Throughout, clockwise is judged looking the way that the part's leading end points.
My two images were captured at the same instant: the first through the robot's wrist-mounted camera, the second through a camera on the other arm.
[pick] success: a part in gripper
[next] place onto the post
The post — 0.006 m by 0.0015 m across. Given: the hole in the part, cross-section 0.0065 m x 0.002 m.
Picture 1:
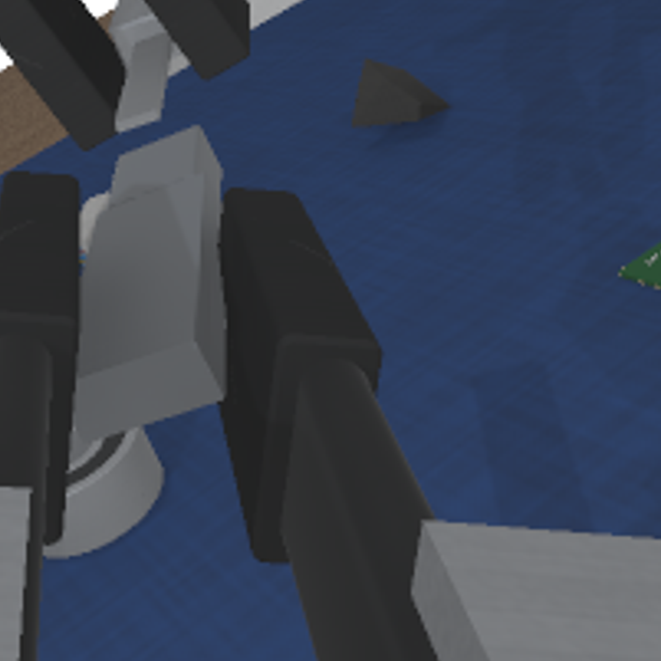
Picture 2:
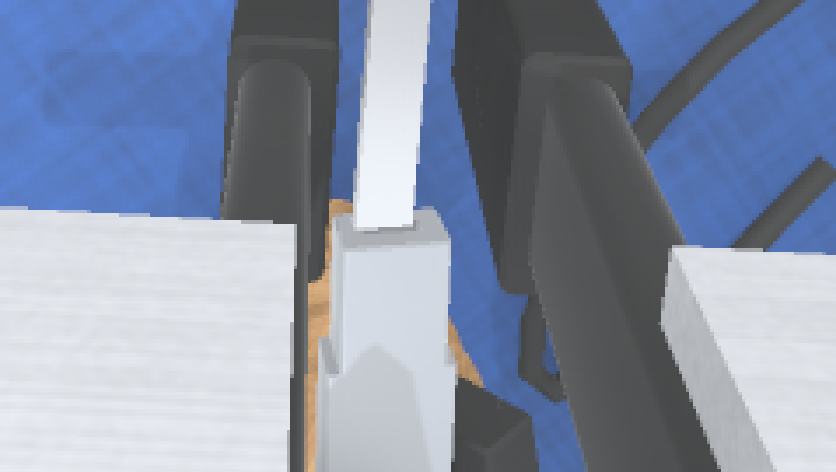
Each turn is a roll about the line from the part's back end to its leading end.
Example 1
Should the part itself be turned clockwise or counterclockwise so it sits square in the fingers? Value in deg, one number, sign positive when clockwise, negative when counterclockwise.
+31
